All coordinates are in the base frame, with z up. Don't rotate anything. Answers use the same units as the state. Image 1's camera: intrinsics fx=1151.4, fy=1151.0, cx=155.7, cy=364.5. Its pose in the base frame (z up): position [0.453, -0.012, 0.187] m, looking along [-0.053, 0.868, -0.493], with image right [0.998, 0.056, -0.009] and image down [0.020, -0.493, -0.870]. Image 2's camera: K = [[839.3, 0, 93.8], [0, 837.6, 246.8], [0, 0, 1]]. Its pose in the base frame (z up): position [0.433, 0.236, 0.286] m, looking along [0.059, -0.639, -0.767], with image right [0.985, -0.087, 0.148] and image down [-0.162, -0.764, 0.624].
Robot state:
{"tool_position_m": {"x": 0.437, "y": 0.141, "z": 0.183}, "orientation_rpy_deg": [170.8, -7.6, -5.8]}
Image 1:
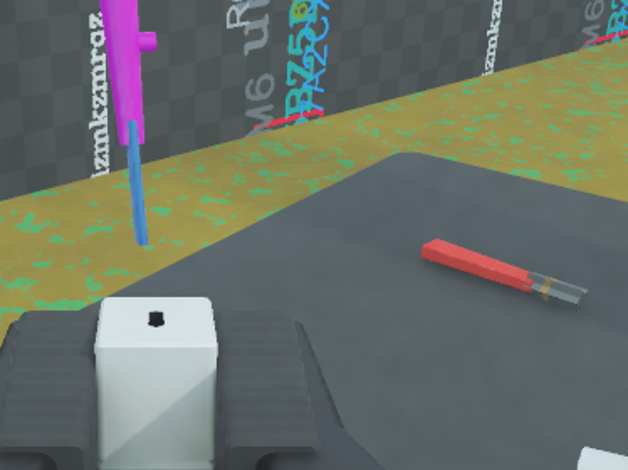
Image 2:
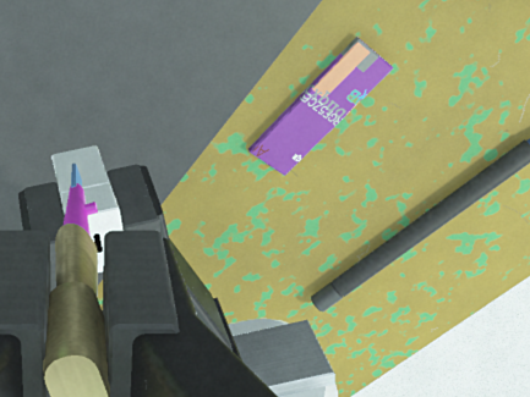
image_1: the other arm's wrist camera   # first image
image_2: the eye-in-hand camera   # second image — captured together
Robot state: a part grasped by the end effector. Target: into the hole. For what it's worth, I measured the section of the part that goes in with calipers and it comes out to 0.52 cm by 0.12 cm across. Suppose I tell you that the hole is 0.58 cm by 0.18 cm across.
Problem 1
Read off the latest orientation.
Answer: [170.8, -7.6, -5.8]
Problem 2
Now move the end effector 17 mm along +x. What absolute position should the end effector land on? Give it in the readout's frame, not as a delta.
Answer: {"x": 0.454, "y": 0.141, "z": 0.183}
